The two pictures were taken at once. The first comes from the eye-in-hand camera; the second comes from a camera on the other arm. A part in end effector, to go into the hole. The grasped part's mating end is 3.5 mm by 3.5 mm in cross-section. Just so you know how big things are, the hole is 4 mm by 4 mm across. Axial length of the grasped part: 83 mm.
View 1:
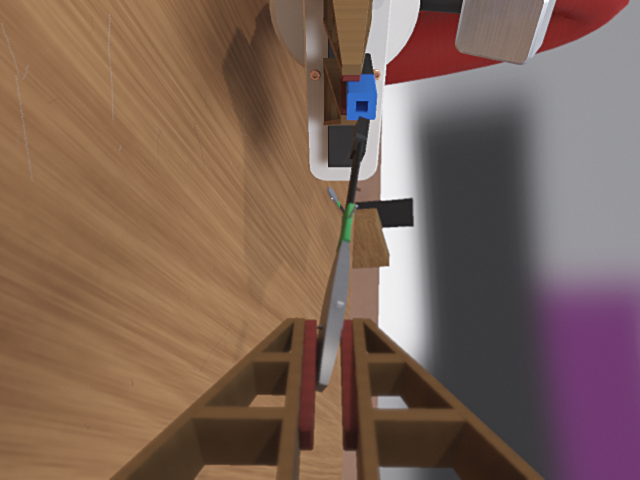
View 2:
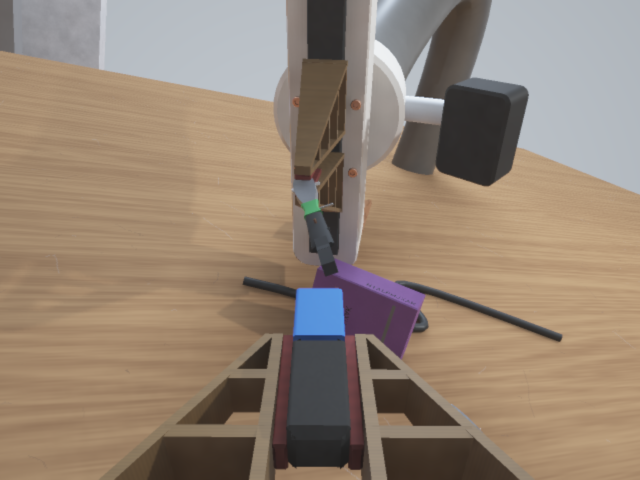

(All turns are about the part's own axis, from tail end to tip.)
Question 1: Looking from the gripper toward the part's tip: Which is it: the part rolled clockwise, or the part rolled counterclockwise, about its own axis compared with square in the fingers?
Clockwise
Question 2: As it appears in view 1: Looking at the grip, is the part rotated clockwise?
Yes
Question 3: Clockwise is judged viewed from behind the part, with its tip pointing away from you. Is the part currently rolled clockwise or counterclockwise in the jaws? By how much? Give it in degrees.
16 degrees clockwise
